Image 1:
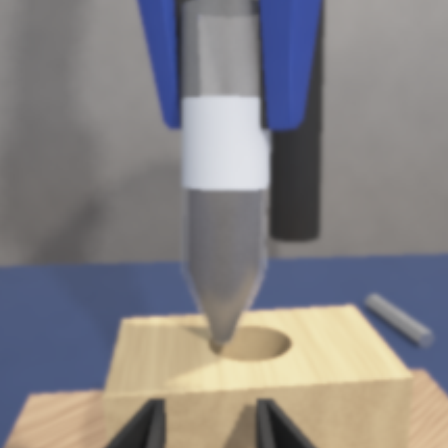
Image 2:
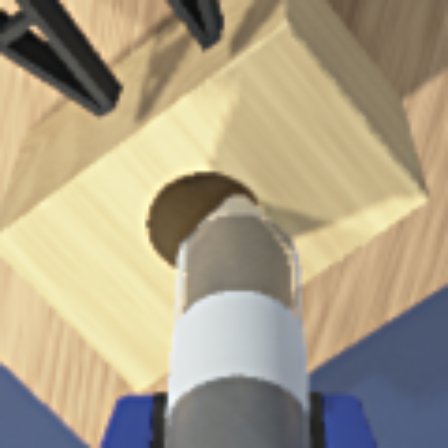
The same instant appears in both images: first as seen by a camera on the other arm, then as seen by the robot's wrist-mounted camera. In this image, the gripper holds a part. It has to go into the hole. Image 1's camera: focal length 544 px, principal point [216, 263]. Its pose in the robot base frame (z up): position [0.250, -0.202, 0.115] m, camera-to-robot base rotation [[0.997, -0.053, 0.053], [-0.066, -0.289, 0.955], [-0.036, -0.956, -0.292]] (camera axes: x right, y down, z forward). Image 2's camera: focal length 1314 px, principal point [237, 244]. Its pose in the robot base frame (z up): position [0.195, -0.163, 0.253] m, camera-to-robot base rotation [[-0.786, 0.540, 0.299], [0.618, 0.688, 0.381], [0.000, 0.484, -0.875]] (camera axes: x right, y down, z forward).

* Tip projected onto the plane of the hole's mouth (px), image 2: [238, 206]
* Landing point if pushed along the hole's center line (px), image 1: [222, 343]
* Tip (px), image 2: [238, 207]
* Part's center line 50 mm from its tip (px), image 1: [226, 125]
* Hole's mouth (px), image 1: [250, 342]
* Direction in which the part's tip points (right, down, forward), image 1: [-0.01, 0.97, 0.23]
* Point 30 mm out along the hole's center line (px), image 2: [201, 321]
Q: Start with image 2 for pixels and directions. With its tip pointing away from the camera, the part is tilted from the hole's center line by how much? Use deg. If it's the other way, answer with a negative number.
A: -5
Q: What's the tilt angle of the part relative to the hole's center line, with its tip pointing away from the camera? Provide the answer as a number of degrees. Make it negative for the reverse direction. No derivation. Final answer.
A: -5
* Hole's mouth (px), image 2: [205, 225]
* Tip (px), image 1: [222, 341]
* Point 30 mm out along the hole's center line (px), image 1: [247, 219]
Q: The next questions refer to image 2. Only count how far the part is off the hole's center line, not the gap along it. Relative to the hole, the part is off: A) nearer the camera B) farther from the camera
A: A
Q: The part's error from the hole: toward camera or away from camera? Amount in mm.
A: Toward camera, 3.7 mm.
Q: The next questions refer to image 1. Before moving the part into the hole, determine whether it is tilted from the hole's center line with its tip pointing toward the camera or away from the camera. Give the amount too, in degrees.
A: Toward, 4°
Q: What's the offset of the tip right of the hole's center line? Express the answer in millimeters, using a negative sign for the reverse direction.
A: -6.5
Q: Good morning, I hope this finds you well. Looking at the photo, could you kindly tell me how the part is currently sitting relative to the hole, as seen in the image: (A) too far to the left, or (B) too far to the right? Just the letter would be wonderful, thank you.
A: A
